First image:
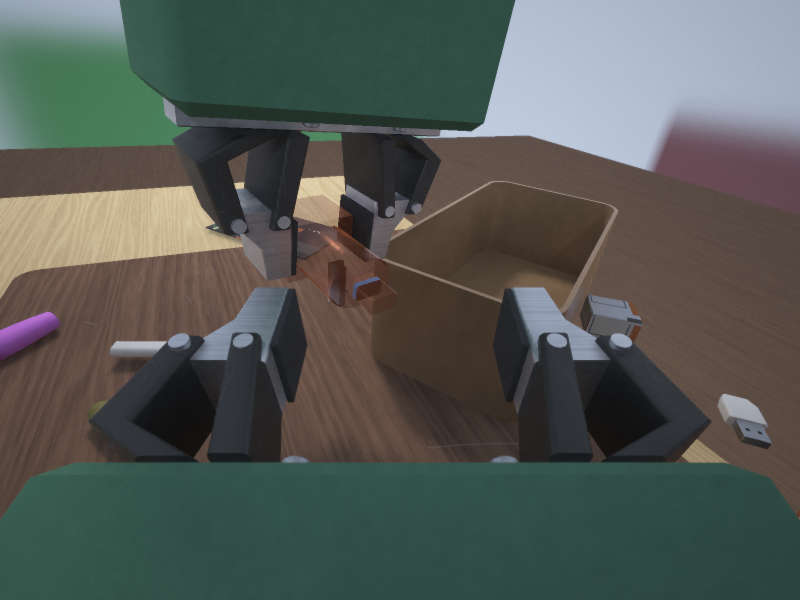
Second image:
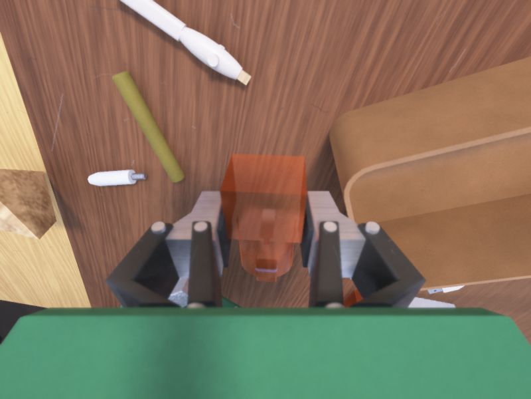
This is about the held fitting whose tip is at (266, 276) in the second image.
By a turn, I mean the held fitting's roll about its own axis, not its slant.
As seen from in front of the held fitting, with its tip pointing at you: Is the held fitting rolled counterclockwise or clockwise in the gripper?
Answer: Counterclockwise

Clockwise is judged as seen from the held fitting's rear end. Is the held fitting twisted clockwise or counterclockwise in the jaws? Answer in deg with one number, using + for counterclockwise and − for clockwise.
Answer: -5
